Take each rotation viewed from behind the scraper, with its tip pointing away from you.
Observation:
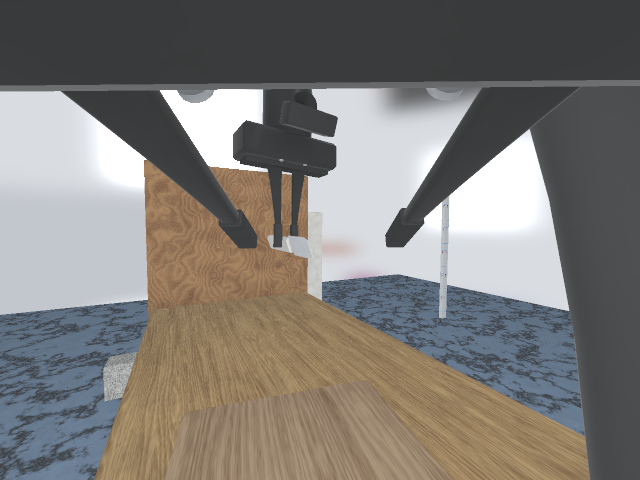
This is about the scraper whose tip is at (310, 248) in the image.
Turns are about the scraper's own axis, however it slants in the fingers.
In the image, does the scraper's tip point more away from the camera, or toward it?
toward
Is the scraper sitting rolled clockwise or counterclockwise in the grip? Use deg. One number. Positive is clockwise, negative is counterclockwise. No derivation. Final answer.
23.5
